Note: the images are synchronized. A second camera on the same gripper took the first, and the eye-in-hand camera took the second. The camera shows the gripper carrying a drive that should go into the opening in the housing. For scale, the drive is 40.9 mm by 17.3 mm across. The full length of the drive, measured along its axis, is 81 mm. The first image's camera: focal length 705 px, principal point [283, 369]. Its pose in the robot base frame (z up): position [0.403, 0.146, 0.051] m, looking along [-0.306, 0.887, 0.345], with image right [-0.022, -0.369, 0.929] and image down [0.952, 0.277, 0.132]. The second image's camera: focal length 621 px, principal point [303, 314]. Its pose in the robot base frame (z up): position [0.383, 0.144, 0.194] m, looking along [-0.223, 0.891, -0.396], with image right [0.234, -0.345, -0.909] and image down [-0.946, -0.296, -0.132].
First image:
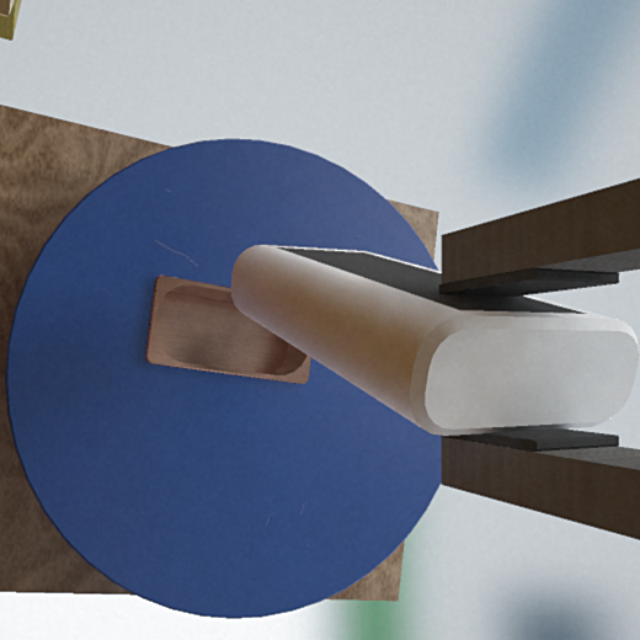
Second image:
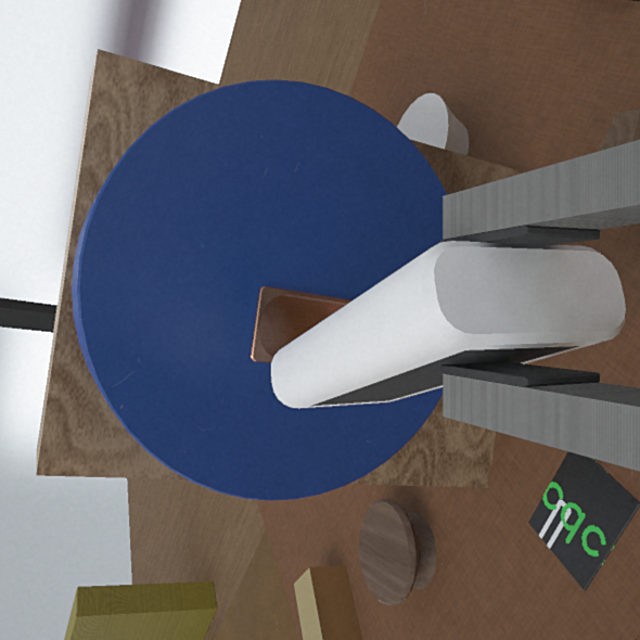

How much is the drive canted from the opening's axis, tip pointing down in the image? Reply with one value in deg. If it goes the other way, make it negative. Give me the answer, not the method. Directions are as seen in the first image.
-17
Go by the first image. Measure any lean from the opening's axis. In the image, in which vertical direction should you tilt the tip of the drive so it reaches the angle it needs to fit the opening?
Down
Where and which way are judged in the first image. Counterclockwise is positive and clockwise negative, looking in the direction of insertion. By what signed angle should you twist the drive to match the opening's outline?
-8°
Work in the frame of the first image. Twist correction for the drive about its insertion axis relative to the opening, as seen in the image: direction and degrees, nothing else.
clockwise 8°
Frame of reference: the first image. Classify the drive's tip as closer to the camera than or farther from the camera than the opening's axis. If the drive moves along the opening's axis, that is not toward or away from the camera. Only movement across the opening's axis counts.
Farther
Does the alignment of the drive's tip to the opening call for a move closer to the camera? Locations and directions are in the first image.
Yes
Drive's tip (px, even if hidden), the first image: [309, 282]
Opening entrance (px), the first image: [235, 331]
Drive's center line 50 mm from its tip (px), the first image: [420, 329]
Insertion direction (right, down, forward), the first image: [-0.35, 0.02, 0.94]
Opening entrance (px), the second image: [323, 332]
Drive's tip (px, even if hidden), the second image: [339, 374]
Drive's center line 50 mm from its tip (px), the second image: [434, 333]
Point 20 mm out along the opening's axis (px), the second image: [351, 336]
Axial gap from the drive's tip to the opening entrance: 0.0309 m
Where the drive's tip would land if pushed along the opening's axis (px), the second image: [297, 362]
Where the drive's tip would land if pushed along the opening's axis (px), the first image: [267, 297]
